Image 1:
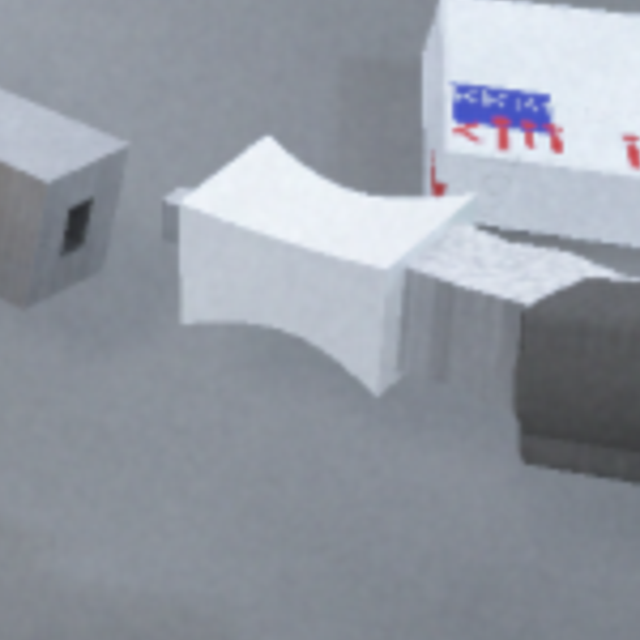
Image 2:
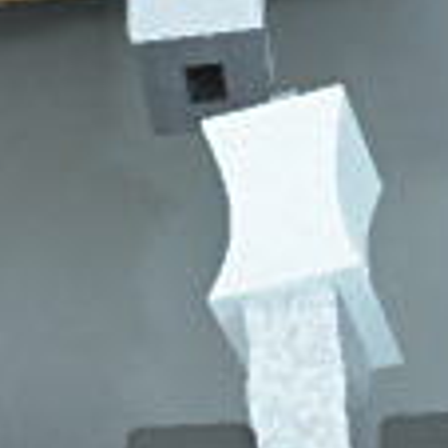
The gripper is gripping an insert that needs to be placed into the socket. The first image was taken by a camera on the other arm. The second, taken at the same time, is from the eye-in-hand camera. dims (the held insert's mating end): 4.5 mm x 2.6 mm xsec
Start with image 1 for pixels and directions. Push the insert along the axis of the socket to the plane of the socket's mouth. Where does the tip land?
(128, 194)
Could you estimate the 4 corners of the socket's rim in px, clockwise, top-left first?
(70, 209), (92, 198), (82, 246), (61, 256)
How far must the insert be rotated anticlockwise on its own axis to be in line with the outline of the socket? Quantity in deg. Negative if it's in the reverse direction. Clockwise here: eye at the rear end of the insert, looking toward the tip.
-12
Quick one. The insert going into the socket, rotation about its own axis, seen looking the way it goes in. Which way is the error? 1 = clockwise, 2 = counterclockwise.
2
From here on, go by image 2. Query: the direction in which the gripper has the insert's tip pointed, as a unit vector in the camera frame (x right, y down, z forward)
[-0.09, -0.76, 0.64]
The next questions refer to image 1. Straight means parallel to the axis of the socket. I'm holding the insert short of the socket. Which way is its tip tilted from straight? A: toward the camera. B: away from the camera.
B
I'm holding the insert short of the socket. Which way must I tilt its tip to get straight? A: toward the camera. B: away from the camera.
A
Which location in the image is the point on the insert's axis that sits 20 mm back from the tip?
(365, 277)
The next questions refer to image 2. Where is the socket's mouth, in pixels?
(206, 84)
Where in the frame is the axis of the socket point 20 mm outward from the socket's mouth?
(218, 264)
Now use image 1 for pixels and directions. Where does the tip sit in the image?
(170, 213)
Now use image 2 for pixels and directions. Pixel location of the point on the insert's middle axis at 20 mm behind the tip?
(304, 279)
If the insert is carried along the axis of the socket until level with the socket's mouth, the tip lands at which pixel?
(286, 68)
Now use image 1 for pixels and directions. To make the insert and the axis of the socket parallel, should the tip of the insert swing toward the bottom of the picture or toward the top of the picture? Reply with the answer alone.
up
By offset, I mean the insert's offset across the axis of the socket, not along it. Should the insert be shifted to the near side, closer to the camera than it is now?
Yes
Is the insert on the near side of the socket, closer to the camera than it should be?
No
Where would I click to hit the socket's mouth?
(76, 228)
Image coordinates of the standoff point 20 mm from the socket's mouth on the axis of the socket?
(259, 314)
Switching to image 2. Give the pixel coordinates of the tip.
(290, 109)
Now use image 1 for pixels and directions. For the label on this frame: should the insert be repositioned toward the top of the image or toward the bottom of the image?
Bottom
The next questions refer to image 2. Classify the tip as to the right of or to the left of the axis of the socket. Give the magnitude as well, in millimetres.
7 mm right
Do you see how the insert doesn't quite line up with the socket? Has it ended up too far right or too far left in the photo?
It's ended up too far right.
